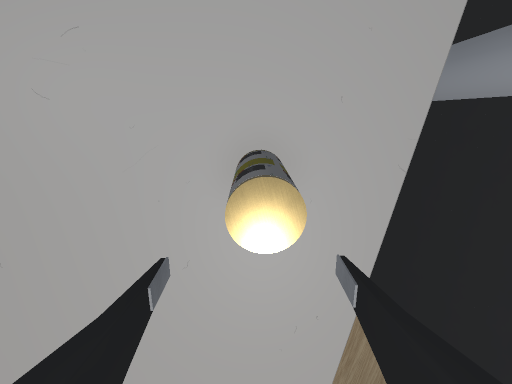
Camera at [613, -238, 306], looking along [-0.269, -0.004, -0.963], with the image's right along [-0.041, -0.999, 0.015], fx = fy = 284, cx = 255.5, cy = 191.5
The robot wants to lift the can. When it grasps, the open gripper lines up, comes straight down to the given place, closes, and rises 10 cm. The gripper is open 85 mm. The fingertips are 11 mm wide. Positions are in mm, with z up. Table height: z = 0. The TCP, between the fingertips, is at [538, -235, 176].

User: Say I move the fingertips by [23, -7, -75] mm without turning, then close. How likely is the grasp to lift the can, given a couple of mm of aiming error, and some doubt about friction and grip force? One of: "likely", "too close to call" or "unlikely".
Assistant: likely

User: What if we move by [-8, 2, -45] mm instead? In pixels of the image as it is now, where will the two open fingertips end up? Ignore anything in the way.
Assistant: [187, 241] and [313, 240]

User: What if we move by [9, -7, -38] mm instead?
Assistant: [195, 221] and [330, 219]

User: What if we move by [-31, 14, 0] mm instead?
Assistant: [150, 318] and [308, 316]

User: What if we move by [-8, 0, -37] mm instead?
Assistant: [187, 247] and [319, 245]

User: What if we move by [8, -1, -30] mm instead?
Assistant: [183, 228] and [324, 226]

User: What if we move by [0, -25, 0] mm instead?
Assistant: [219, 264] and [385, 261]

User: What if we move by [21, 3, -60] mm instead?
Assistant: [185, 194] and [308, 192]
